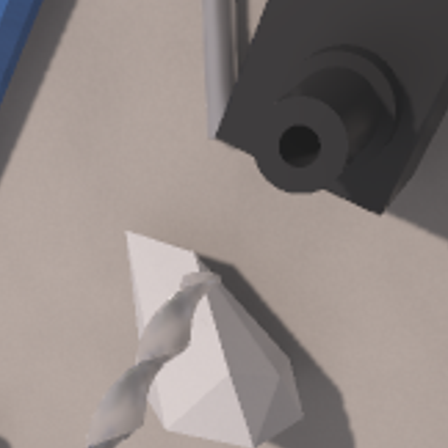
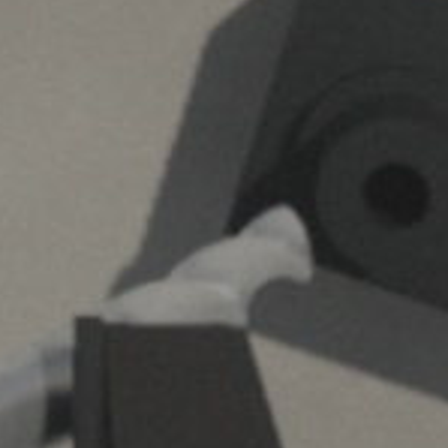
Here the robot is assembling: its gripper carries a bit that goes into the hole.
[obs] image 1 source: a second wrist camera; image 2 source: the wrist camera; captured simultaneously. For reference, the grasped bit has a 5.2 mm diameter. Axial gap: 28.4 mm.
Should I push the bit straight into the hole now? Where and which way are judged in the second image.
No. Swing the bit's back end 16.1° to the right, pivoting on its leading end. Shift the bit 7 mm to the right and 2 mm toward the bottom of the picture. Then push it straight in.
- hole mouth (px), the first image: (299, 146)
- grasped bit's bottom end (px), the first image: (201, 279)
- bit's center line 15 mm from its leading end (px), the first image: (151, 363)
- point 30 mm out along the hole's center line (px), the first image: (215, 224)
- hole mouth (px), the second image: (395, 196)
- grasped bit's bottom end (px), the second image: (291, 243)
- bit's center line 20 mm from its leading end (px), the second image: (187, 308)
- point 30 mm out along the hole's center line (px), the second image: (404, 278)
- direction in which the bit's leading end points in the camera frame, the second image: [0.44, -0.03, 0.90]
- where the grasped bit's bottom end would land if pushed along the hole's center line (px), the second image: (301, 172)
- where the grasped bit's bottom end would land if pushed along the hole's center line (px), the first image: (280, 200)

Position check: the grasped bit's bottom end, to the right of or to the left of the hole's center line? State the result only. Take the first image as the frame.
left

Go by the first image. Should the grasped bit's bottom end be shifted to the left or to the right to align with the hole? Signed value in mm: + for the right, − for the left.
1
